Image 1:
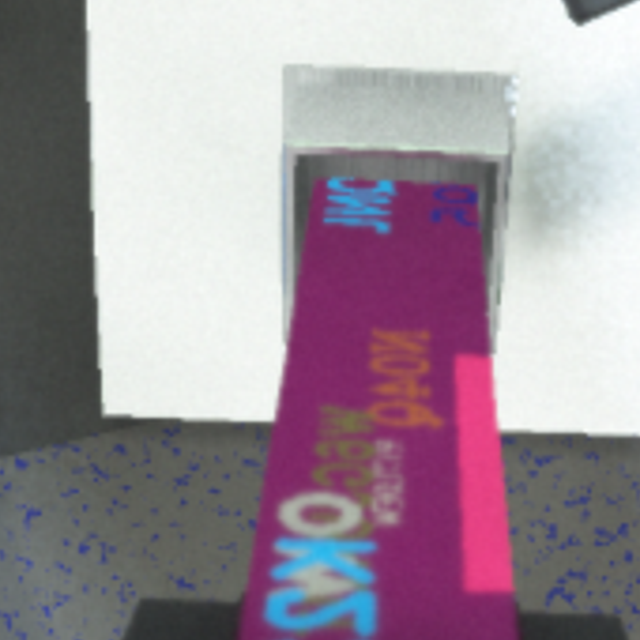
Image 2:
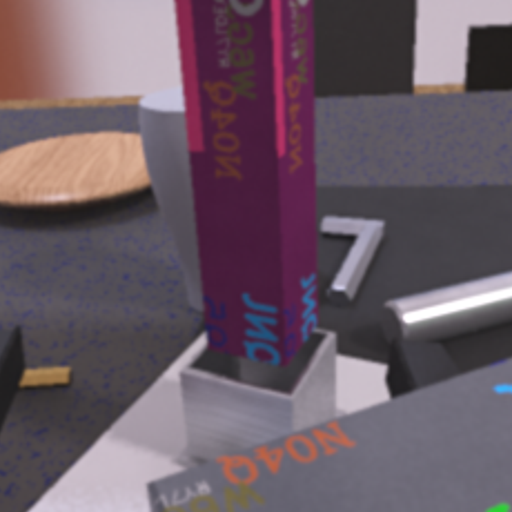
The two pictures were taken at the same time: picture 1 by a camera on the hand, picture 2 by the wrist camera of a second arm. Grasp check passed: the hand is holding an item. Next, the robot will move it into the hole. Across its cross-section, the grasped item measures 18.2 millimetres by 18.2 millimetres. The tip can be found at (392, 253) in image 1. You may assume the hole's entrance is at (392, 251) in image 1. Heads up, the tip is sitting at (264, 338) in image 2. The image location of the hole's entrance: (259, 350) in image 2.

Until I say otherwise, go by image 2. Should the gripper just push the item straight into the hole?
Yes. It's lined up and straight, so push it straight in.

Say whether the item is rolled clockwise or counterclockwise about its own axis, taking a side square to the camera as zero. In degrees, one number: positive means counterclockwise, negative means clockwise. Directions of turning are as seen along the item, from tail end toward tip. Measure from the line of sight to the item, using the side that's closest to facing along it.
-26.3

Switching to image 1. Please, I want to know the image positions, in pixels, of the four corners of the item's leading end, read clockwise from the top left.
(320, 181), (470, 187), (462, 322), (318, 316)

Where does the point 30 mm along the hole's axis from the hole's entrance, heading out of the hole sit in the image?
(388, 366)

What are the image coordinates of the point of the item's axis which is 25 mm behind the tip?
(389, 348)

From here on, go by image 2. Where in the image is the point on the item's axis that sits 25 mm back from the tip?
(258, 233)

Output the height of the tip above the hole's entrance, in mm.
3.5

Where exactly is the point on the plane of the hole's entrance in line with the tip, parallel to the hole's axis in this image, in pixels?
(264, 351)

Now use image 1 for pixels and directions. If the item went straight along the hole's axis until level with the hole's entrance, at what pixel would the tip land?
(393, 241)
